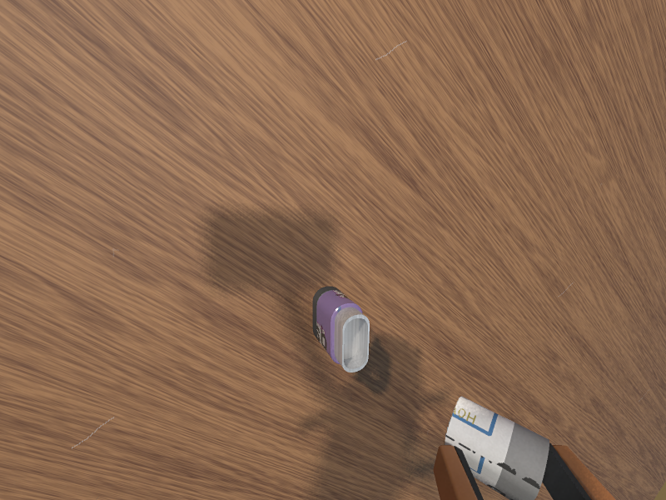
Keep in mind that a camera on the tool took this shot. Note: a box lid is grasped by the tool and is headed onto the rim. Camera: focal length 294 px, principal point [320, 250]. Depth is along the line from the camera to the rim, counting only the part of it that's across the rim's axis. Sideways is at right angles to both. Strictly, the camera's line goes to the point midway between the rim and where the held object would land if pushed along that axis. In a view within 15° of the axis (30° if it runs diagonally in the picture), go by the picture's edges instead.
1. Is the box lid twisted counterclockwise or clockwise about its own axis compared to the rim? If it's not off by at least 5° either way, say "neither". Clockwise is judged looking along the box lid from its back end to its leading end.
counterclockwise

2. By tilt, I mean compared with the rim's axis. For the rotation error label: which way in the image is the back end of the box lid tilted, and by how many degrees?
Right, 18°

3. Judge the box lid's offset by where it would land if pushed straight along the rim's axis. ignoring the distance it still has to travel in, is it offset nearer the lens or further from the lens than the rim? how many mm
further from the lens, 22.9 mm

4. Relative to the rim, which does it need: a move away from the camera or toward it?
toward

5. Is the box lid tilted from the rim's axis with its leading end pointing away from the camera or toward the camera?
toward

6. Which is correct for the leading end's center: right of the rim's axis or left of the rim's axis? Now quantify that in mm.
right, 4.9 mm

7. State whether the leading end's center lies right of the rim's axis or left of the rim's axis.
right

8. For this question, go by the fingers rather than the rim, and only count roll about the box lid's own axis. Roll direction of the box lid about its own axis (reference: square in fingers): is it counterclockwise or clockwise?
counterclockwise

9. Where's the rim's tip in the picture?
[355, 344]

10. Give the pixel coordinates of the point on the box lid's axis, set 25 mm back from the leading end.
[523, 468]

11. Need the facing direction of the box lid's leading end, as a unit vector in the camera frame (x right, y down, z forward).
[-0.77, -0.23, 0.60]

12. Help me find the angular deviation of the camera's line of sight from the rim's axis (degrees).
40°

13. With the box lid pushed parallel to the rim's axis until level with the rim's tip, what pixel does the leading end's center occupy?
[384, 360]
